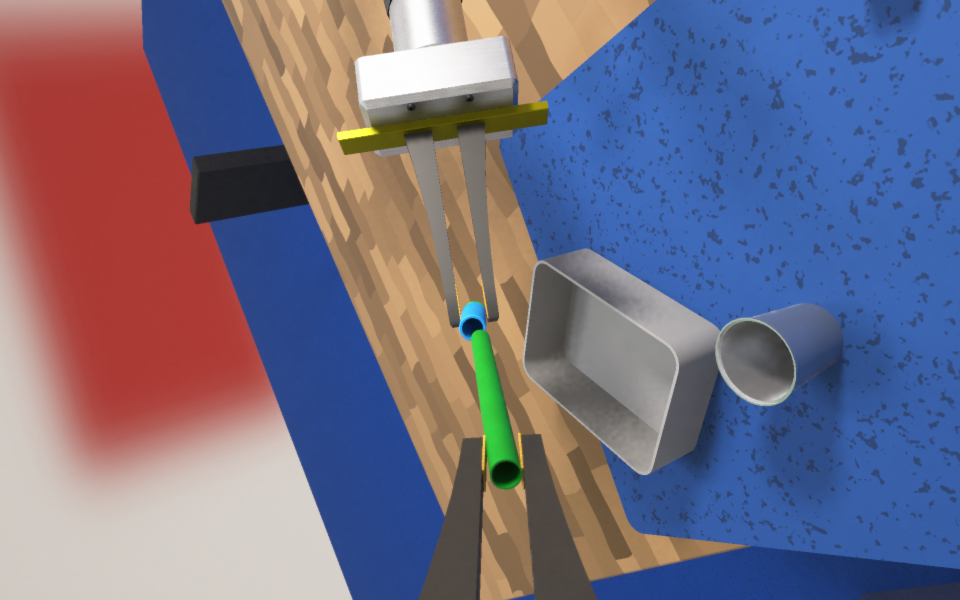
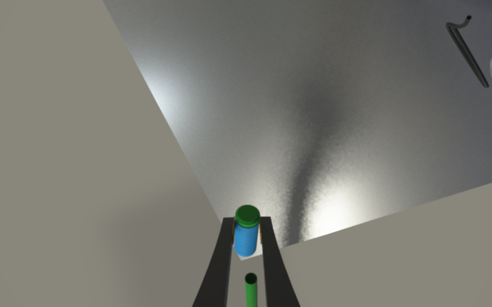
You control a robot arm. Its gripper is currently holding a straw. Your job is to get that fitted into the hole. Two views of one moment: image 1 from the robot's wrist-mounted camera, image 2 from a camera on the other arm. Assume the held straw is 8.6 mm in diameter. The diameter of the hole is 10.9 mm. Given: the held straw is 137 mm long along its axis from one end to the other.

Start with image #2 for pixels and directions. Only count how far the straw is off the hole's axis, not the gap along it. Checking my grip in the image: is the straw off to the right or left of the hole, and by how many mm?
Right, 5 mm
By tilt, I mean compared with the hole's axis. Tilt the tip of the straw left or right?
Right
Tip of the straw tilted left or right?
Left
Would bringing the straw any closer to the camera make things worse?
Yes
